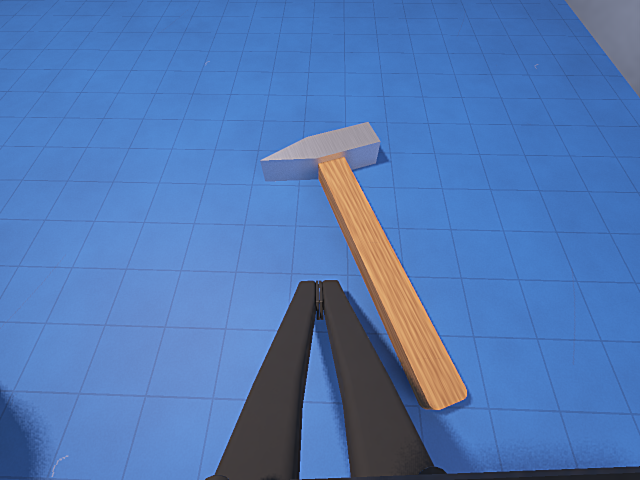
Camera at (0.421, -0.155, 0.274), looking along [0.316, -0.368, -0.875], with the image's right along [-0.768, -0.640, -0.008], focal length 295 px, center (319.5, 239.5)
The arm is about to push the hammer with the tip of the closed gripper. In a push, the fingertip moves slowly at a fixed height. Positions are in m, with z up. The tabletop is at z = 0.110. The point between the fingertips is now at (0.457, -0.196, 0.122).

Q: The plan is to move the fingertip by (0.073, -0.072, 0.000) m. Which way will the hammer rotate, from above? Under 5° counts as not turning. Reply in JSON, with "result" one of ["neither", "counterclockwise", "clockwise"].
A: {"result": "clockwise"}

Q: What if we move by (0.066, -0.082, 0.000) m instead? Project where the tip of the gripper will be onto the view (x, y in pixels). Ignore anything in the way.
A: (321, 148)

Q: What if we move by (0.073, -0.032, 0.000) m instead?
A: (264, 185)

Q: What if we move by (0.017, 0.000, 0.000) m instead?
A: (295, 270)

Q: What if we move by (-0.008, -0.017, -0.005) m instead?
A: (349, 278)
